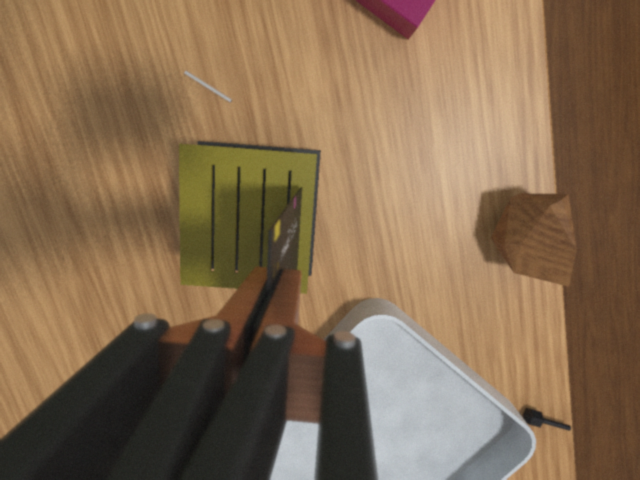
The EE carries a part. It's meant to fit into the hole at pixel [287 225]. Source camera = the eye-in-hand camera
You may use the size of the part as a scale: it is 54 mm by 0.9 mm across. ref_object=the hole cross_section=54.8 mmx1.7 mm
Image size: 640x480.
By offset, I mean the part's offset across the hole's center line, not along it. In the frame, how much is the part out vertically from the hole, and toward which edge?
7 mm, toward the bottom edge
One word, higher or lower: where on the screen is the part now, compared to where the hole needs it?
lower
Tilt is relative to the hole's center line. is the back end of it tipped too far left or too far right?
left
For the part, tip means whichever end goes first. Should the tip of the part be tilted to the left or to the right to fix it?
The tip should be tilted to the left.
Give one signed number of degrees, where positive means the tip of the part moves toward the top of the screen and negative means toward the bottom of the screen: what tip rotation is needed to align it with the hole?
-2.3
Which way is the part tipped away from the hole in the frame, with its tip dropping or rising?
rising
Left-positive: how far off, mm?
-6 mm
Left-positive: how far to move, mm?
6 mm
